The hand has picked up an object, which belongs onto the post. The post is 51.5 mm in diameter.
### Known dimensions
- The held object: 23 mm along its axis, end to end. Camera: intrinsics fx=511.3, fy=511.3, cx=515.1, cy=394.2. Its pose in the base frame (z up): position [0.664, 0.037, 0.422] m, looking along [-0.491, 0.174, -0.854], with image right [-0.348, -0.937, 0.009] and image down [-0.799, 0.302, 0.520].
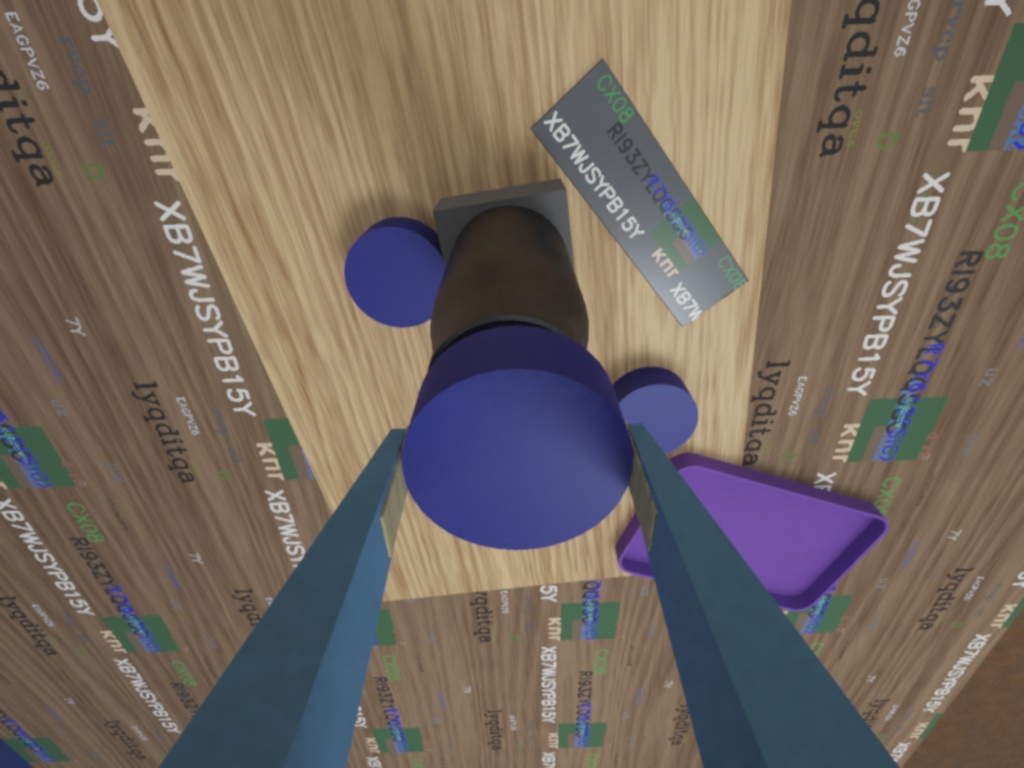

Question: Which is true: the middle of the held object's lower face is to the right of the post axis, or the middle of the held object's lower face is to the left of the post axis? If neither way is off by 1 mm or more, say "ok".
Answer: Right

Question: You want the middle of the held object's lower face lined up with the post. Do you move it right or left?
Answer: Left

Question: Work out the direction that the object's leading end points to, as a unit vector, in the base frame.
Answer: [0.00, 0.00, -1.00]

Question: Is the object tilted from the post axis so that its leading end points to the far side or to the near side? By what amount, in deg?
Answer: 0.0°

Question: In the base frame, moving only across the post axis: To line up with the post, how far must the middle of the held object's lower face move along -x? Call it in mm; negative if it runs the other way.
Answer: -0.7

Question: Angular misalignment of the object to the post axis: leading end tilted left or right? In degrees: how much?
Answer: 0.0°

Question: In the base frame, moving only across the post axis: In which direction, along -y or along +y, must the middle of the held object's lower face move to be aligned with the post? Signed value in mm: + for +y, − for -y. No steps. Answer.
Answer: 1.9

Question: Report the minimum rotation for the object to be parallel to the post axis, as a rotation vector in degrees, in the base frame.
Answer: [0, 0, 0]
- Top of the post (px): (509, 395)
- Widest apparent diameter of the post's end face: 163 px
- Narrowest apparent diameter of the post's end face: 139 px
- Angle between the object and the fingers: 0.0°
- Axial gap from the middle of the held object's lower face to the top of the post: 11.5 mm
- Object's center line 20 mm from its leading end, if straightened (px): (517, 461)
